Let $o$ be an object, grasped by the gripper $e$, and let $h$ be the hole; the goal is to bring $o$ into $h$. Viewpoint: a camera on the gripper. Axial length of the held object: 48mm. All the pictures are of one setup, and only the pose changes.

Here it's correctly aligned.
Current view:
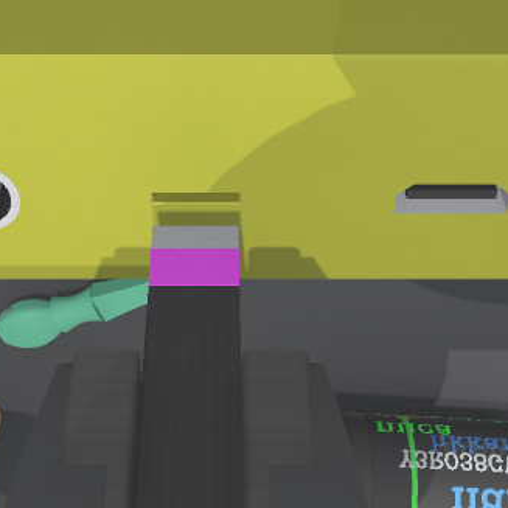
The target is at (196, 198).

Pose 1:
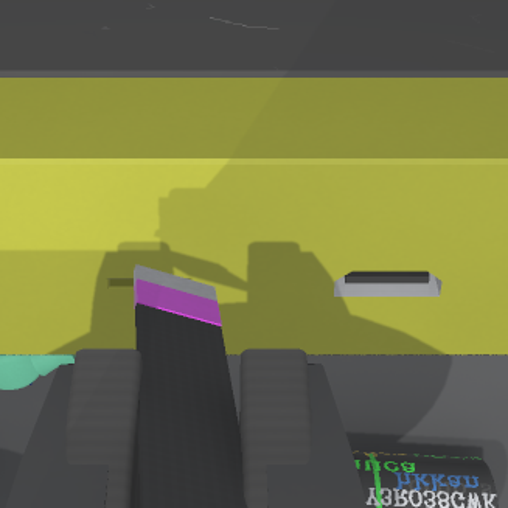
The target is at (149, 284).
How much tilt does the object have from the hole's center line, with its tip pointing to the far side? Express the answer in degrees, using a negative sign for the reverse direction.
19

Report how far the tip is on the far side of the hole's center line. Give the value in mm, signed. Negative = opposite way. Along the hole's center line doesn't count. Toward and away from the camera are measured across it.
-8.7

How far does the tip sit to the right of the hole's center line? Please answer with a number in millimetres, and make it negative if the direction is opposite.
3.2
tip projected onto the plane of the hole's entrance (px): (176, 236)
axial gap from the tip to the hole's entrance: 7.9 mm

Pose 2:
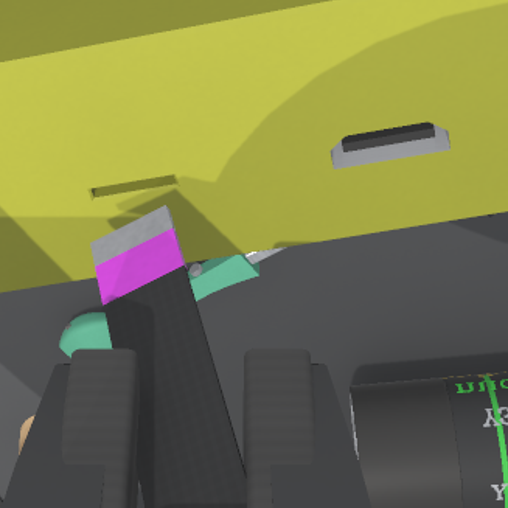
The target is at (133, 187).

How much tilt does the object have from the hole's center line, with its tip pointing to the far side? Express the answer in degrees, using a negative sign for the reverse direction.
-1

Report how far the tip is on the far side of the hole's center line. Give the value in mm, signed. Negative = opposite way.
0.1

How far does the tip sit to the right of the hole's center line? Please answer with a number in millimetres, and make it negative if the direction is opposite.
0.0
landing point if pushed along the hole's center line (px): (133, 188)
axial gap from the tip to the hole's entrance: 7.2 mm

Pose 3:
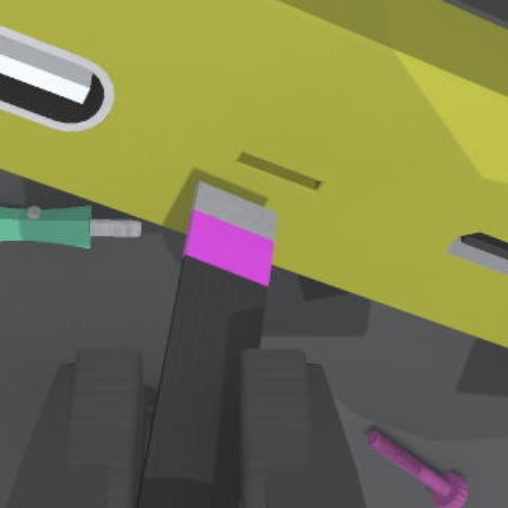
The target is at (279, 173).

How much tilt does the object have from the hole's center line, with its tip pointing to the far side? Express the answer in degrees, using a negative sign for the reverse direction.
-14

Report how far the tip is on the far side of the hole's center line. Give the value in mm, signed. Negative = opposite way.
-0.6

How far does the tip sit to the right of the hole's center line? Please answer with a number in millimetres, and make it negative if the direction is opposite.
-5.1
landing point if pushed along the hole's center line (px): (236, 171)
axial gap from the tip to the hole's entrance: 5.2 mm

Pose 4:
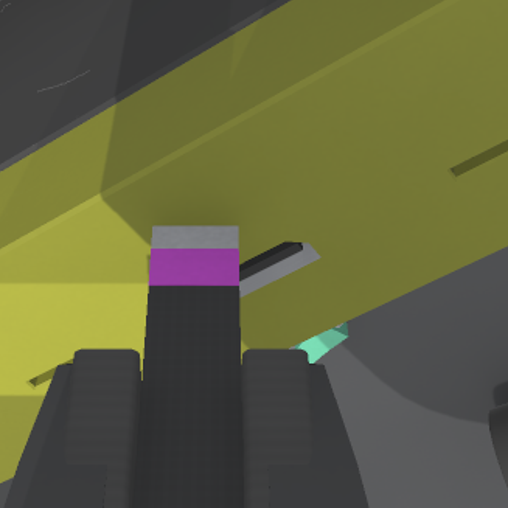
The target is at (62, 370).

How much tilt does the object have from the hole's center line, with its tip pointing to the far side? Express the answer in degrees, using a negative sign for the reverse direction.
0

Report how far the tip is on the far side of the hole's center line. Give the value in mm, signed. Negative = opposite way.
-26.8

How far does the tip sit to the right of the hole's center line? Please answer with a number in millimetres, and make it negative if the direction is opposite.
15.0
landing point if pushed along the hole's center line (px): (195, 228)
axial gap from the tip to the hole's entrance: 0.2 mm

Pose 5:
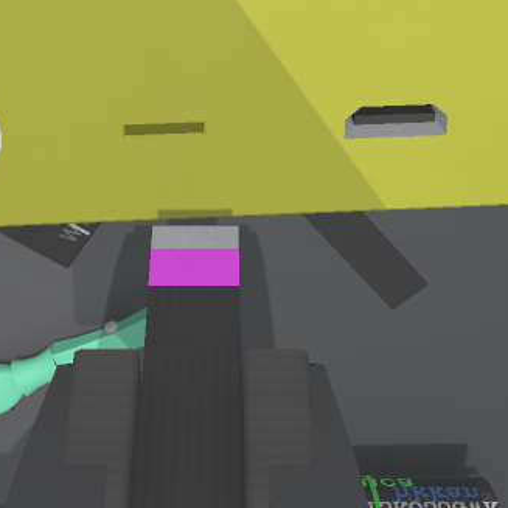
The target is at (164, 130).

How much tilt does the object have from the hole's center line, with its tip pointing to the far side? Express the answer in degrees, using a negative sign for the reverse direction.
-11

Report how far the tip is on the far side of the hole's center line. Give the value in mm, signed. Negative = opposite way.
3.6

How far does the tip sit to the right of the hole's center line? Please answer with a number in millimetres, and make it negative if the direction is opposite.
2.8
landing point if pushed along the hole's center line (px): (187, 151)
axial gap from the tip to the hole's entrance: 21.3 mm

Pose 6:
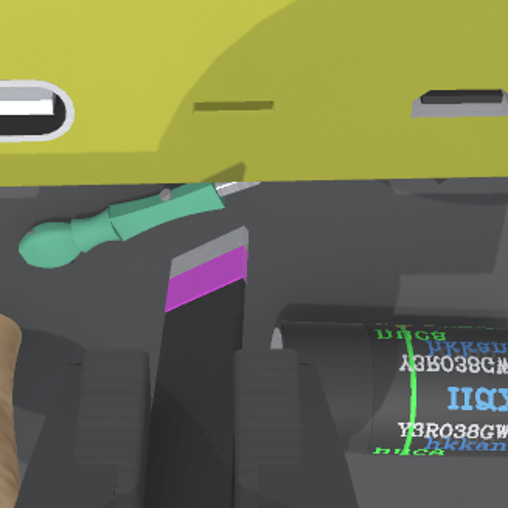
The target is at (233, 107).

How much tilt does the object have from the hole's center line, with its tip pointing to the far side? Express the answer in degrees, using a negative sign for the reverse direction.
9

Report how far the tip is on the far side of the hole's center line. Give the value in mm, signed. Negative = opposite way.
1.6

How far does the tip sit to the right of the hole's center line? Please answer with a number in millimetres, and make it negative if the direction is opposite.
-3.9
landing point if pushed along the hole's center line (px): (205, 117)
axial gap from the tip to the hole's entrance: 25.0 mm

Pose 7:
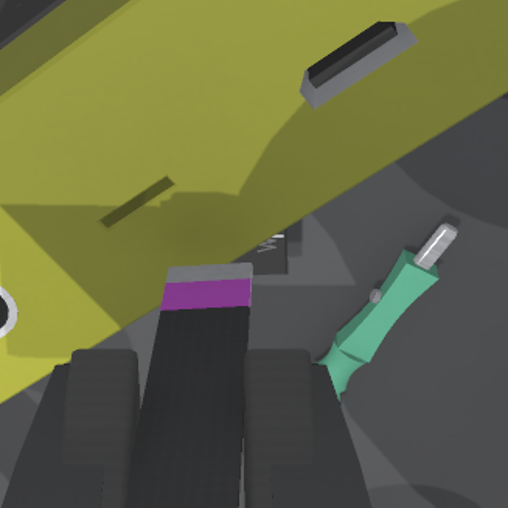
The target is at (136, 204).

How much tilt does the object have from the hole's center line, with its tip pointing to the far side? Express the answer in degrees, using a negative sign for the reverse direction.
8

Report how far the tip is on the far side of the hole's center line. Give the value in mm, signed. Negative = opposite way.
6.8

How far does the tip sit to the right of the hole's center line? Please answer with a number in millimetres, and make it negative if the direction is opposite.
9.7
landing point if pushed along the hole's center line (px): (211, 256)
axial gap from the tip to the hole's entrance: 2.4 mm
